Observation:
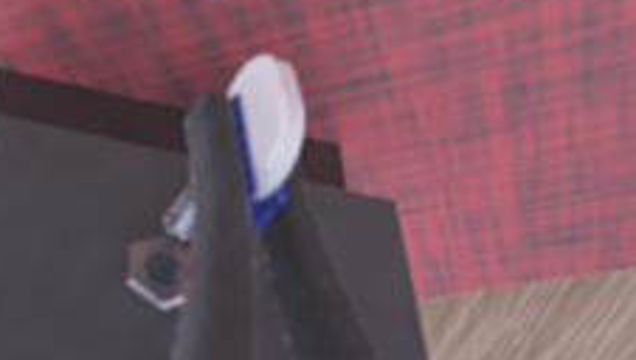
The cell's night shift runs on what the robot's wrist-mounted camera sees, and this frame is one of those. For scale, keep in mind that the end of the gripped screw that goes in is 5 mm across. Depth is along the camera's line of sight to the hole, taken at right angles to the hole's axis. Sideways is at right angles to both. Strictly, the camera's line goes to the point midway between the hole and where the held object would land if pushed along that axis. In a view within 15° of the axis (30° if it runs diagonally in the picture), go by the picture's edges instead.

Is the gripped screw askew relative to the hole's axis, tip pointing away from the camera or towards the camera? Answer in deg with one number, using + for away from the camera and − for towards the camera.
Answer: -12

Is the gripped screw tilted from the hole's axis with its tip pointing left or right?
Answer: Left

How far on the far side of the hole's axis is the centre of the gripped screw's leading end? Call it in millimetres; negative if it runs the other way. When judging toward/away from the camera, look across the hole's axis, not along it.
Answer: 7

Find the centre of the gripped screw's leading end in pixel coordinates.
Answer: (177, 226)

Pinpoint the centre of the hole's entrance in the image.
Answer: (164, 268)

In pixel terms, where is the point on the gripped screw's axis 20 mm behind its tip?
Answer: (244, 141)

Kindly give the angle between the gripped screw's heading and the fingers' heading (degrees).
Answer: 90

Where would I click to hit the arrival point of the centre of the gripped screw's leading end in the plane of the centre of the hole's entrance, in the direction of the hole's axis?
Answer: (173, 232)

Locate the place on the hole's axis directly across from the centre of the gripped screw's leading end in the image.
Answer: (168, 261)

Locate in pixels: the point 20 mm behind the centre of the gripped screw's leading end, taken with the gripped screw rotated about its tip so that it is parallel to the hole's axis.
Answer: (224, 151)
